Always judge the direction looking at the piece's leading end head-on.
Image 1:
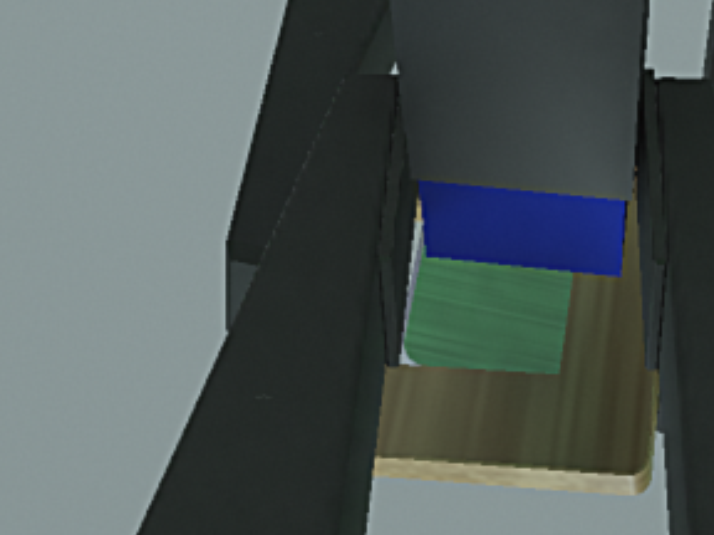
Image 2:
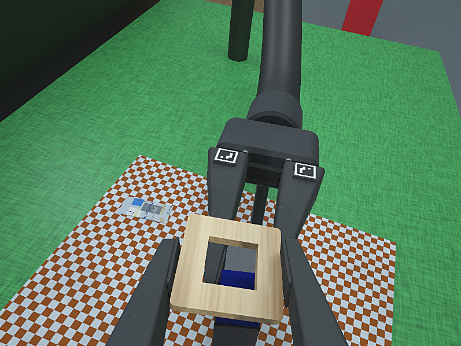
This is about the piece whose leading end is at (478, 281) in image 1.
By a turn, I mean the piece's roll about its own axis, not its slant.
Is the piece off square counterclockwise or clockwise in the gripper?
Counterclockwise
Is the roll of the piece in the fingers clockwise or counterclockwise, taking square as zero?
Counterclockwise
